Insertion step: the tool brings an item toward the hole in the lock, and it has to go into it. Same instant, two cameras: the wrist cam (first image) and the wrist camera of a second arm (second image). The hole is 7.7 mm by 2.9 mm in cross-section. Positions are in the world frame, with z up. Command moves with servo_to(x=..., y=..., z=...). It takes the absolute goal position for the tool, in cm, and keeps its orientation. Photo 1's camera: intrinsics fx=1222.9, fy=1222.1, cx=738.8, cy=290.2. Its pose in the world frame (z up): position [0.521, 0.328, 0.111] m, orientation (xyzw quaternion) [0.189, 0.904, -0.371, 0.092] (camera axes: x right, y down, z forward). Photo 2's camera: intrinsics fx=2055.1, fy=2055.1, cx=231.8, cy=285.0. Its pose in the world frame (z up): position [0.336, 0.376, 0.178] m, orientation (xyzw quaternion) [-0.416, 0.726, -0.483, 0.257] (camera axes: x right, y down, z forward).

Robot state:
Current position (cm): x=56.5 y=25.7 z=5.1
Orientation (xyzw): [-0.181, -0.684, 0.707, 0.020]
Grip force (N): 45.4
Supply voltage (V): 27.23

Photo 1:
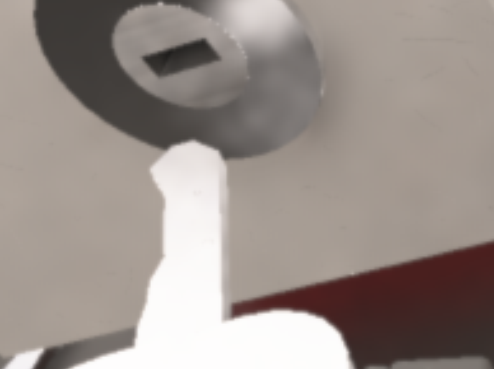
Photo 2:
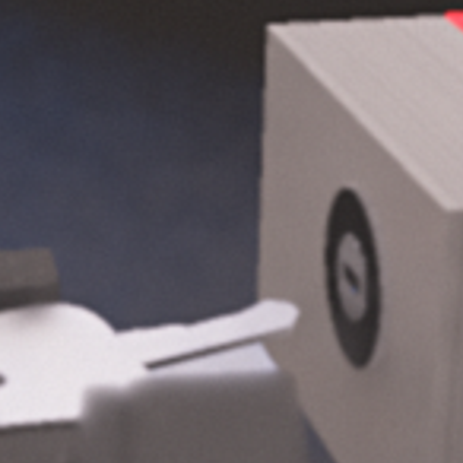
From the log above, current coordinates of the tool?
x=56.5 y=25.7 z=5.1
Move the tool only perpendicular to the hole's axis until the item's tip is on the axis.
servo_to(x=56.5, y=25.7, z=5.6)
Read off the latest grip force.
45.4 N
